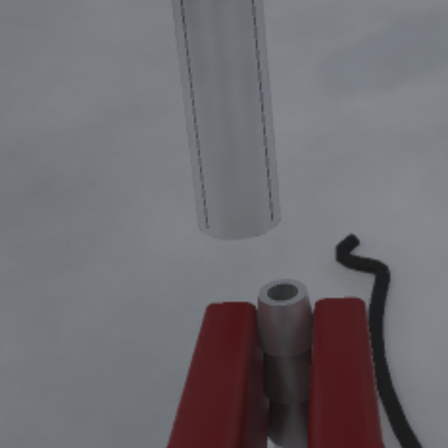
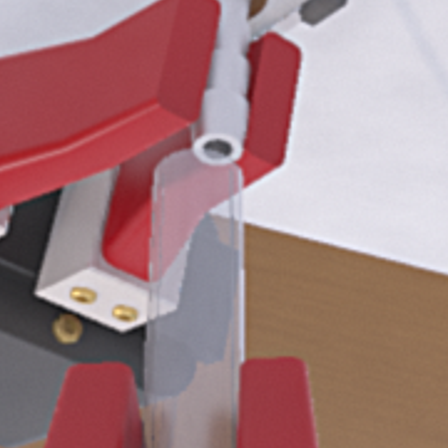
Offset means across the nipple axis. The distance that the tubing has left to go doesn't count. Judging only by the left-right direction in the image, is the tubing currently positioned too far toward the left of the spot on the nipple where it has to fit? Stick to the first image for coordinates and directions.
Yes

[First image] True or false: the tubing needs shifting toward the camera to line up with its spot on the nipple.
True
